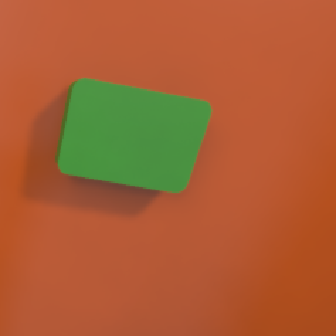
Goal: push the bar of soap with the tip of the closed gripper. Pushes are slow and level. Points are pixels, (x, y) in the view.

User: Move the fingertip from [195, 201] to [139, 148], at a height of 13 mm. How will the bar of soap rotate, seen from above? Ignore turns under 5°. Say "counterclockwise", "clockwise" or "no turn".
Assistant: no turn
